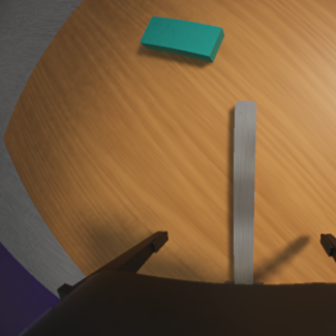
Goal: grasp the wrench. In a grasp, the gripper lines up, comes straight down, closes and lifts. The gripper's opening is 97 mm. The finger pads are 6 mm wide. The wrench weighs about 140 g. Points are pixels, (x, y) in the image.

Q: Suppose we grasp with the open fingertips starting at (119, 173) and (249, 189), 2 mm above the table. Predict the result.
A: A finger hits the wrench on the way in.
